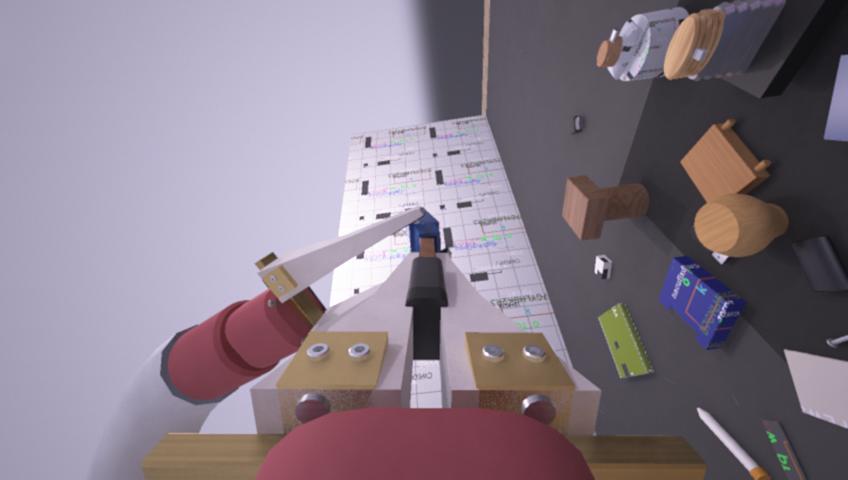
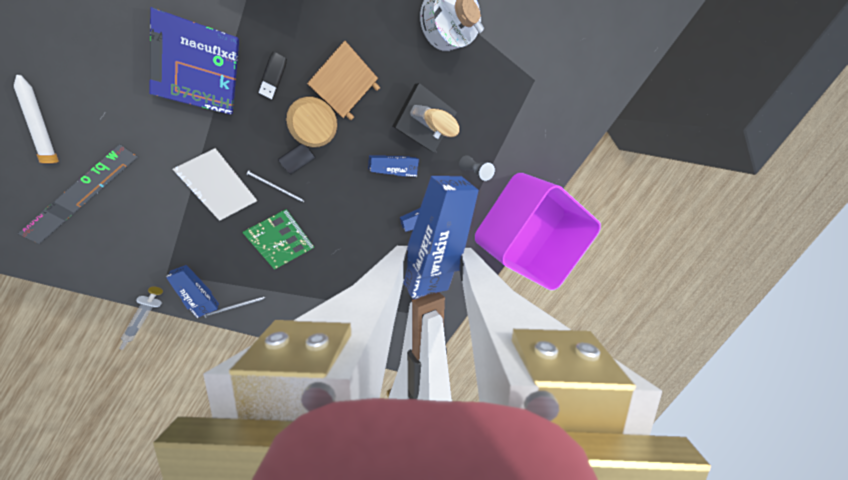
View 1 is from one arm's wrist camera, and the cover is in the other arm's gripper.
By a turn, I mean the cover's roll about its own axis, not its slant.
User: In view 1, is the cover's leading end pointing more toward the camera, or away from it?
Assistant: Toward
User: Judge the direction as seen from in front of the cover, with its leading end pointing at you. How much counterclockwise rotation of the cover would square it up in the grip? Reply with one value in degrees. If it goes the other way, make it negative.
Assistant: 30
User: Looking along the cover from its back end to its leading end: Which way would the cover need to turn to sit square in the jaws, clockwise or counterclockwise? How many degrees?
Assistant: Clockwise, 30°
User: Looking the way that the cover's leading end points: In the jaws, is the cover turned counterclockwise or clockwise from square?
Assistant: Counterclockwise
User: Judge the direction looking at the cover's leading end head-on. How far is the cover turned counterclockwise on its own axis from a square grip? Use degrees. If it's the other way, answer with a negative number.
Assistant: -30
